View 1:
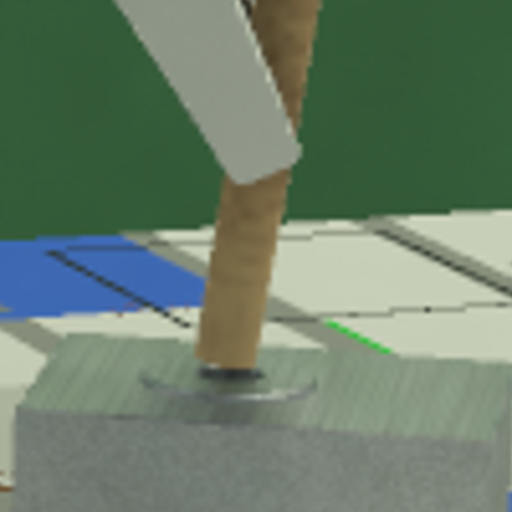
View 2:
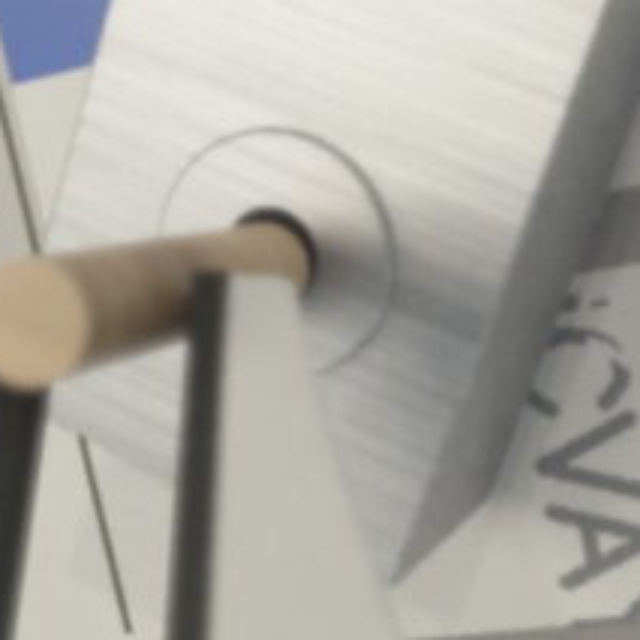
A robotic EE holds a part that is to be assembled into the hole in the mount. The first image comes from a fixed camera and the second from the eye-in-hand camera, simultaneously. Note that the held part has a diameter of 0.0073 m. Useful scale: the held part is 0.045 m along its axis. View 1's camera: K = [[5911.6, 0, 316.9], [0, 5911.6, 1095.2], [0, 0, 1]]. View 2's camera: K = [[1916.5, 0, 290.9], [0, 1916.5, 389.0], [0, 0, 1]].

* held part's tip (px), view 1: [224, 358]
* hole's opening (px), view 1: [229, 373]
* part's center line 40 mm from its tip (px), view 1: [283, 22]
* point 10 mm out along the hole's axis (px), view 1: [233, 288]
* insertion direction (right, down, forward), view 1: [-0.05, 0.93, 0.35]
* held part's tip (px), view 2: [263, 269]
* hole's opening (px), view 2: [270, 257]
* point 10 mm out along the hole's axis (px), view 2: [217, 278]
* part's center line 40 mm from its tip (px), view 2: [61, 314]
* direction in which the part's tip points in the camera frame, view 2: [0.28, -0.13, 0.95]
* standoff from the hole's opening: 2 mm
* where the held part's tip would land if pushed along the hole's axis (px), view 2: [272, 265]
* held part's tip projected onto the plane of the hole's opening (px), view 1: [224, 373]
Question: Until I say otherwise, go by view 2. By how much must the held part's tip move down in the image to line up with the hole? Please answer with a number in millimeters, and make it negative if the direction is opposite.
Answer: -1
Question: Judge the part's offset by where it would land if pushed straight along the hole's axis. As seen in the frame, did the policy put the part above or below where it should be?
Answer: Below
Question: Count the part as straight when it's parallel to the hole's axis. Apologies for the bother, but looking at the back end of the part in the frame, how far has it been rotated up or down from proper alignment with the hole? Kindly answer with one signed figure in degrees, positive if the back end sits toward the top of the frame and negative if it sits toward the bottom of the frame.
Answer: +3°
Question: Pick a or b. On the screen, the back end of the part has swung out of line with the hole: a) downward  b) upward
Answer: b
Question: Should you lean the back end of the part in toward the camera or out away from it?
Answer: away
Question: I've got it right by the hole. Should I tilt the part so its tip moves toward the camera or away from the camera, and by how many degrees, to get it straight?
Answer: Tip toward the camera, 8°
